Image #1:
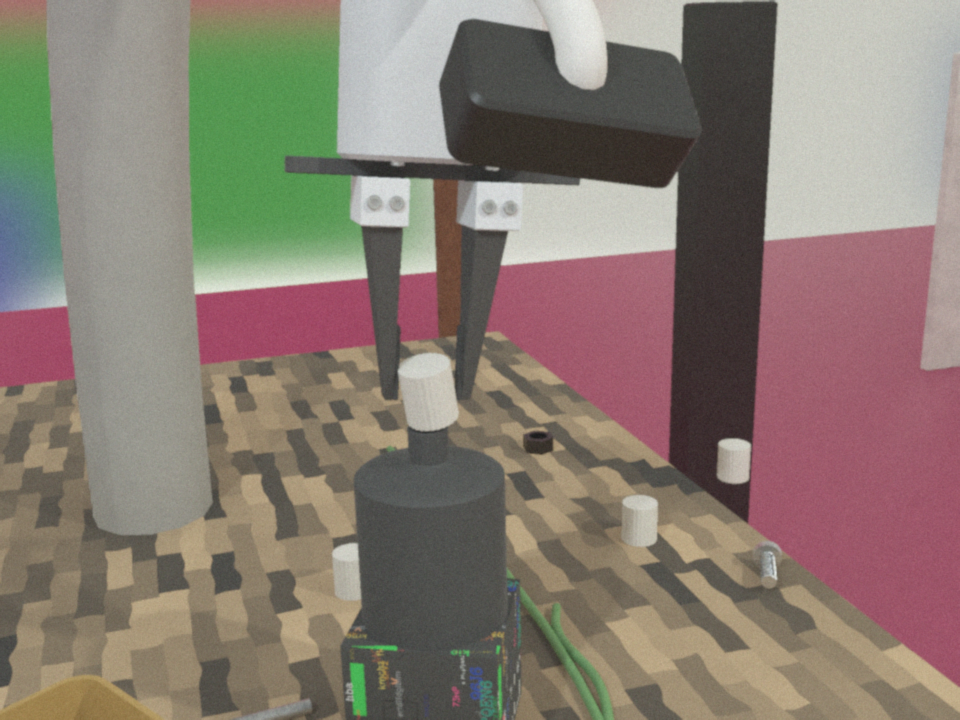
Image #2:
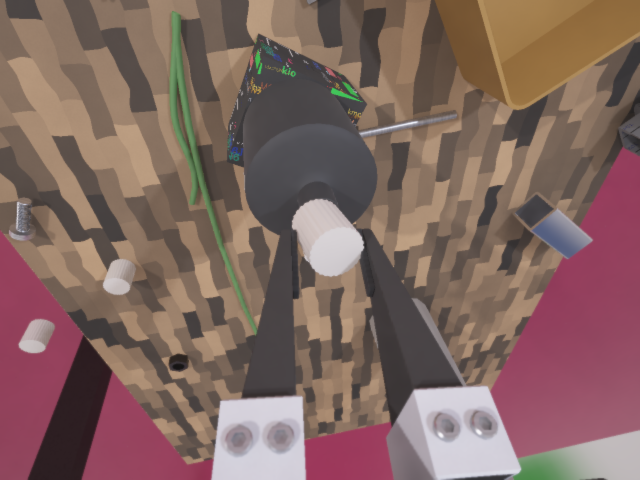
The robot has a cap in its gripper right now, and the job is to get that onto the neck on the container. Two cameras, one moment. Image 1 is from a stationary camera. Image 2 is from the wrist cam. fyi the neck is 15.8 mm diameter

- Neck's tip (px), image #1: (427, 426)
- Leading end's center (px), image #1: (432, 417)
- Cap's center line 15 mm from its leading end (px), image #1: (426, 383)
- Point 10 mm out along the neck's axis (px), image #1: (426, 402)
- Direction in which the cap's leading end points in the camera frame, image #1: [0.13, 0.88, 0.45]
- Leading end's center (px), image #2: (316, 222)
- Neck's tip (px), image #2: (321, 215)
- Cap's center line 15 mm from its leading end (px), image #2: (329, 241)
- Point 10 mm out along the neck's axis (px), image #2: (325, 230)
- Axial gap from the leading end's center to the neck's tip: 3.3 mm
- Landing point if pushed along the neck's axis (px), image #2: (314, 217)
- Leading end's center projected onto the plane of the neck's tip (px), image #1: (433, 425)
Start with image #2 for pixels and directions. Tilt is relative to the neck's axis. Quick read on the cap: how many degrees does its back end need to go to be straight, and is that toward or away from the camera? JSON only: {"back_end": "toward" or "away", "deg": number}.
{"back_end": "away", "deg": 6}
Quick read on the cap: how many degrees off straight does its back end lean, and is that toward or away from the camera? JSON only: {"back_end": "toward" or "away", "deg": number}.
{"back_end": "toward", "deg": 6}
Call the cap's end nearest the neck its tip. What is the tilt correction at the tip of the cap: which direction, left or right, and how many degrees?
Right, 10°
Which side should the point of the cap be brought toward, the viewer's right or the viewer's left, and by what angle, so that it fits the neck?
The viewer's right, 10°
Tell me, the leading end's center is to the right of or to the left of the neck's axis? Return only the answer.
Left
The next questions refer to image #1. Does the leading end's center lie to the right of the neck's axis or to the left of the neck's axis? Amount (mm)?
Right, 2.3 mm
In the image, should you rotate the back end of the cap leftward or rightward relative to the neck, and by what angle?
Rightward, 7°
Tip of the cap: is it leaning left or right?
Right.
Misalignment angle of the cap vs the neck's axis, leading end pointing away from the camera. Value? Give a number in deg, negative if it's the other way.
10
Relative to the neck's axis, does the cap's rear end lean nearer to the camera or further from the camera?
Nearer
